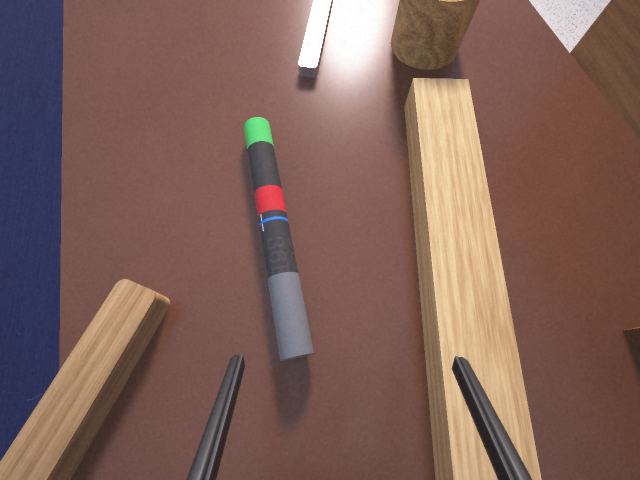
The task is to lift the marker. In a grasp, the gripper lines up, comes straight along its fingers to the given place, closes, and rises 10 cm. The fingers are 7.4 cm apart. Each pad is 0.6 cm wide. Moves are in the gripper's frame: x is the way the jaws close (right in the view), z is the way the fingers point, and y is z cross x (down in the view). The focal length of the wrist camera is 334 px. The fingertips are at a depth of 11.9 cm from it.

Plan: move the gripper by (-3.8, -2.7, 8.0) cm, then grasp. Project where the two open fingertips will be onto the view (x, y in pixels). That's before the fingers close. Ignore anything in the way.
(198, 203) and (338, 204)

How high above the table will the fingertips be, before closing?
1.9 cm

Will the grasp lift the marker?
No.
